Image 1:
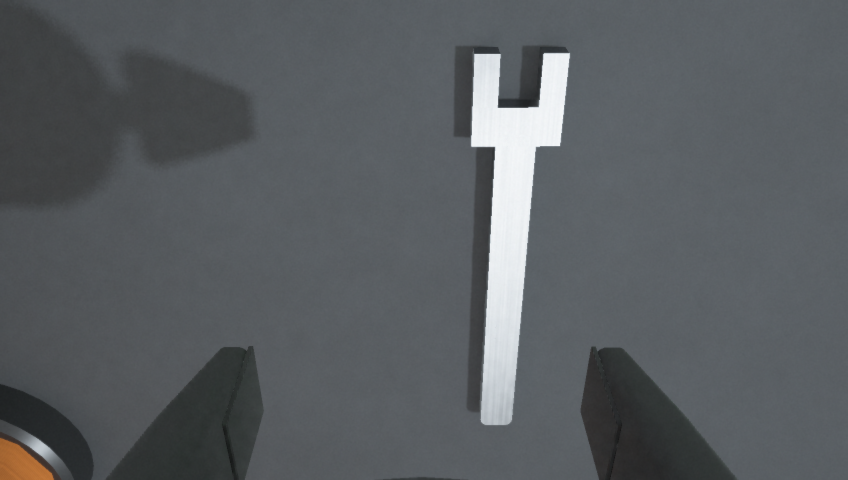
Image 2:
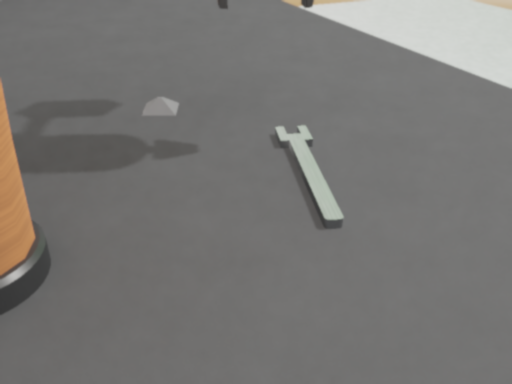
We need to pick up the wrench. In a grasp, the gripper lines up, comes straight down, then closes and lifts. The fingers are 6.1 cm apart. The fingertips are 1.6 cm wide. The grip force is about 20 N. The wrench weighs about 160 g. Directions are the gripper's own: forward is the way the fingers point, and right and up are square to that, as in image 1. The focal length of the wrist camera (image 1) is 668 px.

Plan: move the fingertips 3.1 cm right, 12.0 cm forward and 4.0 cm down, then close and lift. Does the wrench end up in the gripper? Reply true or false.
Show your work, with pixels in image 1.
Open fingertips: (423, 236) and (587, 236)
Their height above the table: 0.5 cm
Way in: clear.
The fingers overlap it by 0.3 cm from their tips.
Width at the pads: 1.3 cm
Once gripped, the pads press on it head-on.
Weight: about 160 g
Center of mass: (506, 247), 0.5 cm horizontally from the middle of where it's gripped
The pads can hold that.
Answer: true

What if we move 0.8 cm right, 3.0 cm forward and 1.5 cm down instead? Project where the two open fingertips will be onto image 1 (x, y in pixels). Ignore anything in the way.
(327, 340) and (585, 340)

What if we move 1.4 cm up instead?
(249, 320) and (595, 321)
